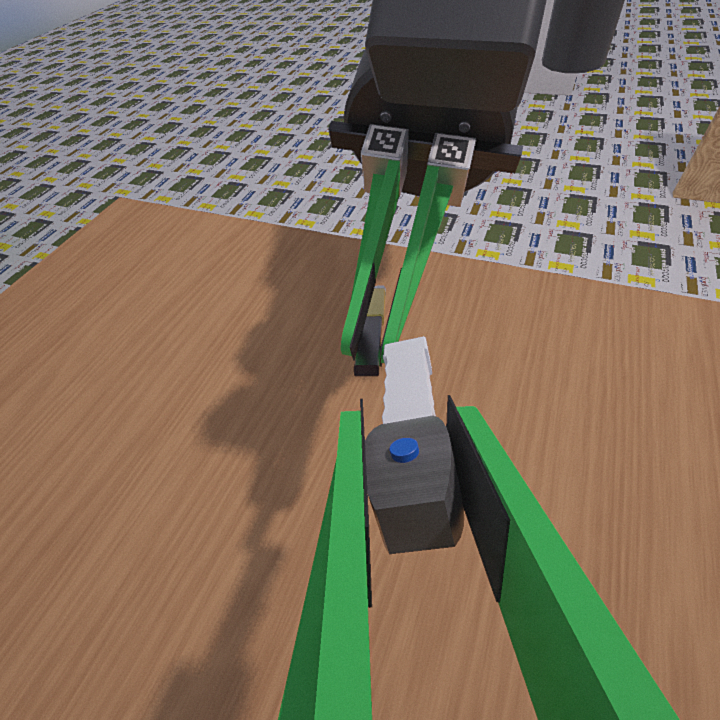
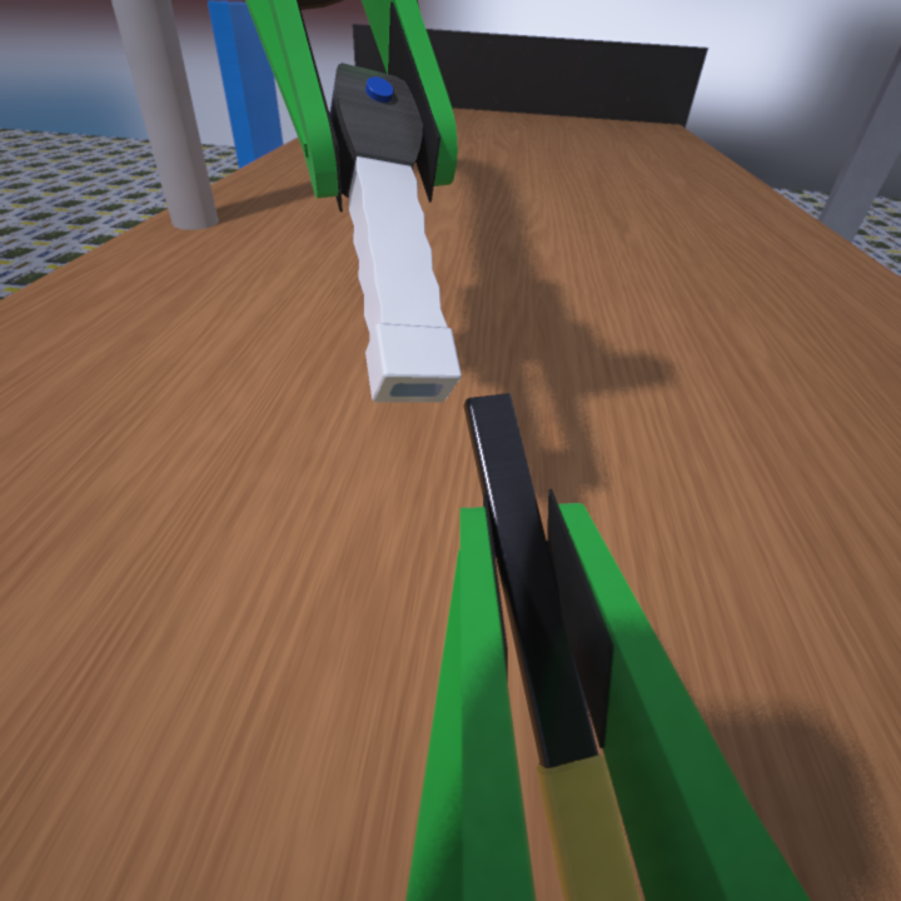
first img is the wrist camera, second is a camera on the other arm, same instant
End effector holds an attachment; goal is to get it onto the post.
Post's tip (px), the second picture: [486, 400]
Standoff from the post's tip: 1 mm
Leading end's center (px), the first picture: [407, 352]
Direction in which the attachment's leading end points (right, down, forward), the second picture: [0.18, 0.92, -0.35]
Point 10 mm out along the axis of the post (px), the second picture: [475, 350]
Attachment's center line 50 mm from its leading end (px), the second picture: [377, 165]
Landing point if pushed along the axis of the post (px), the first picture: [407, 352]

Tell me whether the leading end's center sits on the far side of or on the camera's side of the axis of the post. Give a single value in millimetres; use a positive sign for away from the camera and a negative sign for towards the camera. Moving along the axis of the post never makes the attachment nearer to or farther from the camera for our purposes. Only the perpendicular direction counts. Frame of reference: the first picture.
-7

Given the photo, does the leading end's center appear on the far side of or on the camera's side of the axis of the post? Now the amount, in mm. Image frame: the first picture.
Camera's side, 7 mm

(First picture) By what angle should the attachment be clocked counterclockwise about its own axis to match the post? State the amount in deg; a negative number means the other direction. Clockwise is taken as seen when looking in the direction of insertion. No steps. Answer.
-12

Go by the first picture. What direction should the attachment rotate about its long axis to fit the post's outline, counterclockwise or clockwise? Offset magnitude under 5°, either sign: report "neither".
Clockwise
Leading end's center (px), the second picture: [416, 390]

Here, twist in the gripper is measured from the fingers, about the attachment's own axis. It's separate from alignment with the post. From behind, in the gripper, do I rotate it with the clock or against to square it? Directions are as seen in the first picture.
with

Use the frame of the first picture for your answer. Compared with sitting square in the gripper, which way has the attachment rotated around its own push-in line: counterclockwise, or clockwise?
It has rotated counterclockwise, by 13 degrees.
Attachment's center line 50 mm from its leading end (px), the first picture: [411, 450]

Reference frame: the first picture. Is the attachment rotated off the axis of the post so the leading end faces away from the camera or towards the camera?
Towards

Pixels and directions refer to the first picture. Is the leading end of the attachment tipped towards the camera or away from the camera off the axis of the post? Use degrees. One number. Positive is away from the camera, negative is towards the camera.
-3
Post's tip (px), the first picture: [366, 370]

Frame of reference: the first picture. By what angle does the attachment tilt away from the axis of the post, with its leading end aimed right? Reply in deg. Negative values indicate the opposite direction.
1
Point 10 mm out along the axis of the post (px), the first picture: [364, 383]
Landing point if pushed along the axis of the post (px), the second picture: [417, 393]
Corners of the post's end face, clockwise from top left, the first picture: [353, 365], [379, 364], [379, 376], [353, 376]
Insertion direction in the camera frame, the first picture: [0.07, -0.37, 0.93]

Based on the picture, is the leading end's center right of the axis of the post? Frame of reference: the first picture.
Yes

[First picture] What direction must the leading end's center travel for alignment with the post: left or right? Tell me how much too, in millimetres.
Left, 13 mm

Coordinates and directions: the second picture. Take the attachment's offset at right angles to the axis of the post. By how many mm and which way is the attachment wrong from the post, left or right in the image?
11 mm left

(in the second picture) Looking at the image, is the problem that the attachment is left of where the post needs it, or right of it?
It's left of it.
